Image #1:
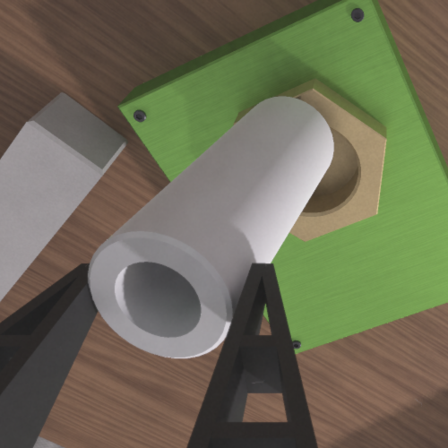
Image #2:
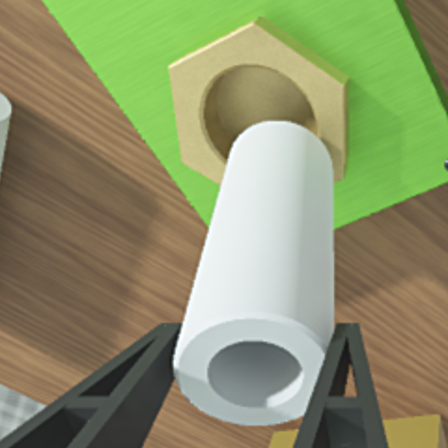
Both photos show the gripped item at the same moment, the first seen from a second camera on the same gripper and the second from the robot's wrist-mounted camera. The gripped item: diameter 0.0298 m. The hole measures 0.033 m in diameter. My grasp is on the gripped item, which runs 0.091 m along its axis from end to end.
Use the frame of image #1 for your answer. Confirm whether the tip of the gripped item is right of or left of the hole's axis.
left

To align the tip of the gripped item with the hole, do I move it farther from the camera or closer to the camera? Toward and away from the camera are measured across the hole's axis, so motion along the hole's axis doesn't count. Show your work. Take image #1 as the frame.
Image #1: tip at [287, 142], hole at [308, 171]
Image #2: tip at [282, 169], hole at [260, 125]
Let g be the gap along the axis, d the offset away from image #1's camera, and s the offset to the right in image #1
s ≈ -8.6 mm
In image #1 it looks -7.4 mm out along the axis: 0.46 g + 0.89 d + 0.04 s = -7.4
In image #2 it looks 5.8 mm out along the axis: 0.41 g - 0.8 d + 0.43 s = 5.8
Solving: g = 3.8 mm, d = -9.9 mm
Final answer: farther

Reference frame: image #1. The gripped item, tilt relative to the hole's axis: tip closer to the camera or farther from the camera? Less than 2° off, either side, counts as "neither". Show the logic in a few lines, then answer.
Tip at [287, 142]
50 mm back along its center line: [231, 211]
If it were straight, that would be at [264, 225]
The difference has a component of 4.1 px closer to the camera
At about 3.37 px/mm, that's 4.1 / 3.37 = 1.2 mm
Its back end leans asin(1.2 / 50) = 1° that way, so its tip points farther from the camera
Final answer: neither

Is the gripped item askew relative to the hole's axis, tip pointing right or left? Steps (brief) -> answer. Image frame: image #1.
Tip at [287, 142]
50 mm back along its center line: [231, 211]
If it were straight, that would be at [264, 225]
The difference has a component of 35.4 px left
At about 4.07 px/mm, that's 35.4 / 4.07 = 8.7 mm
Its back end leans asin(8.7 / 50) = 10° that way, so its tip points right
Final answer: right
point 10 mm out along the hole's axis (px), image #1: [305, 185]
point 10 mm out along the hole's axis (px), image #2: [250, 137]
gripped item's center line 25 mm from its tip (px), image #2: [276, 209]
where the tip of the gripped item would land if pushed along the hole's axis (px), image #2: [284, 164]
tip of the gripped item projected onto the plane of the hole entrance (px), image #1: [289, 138]
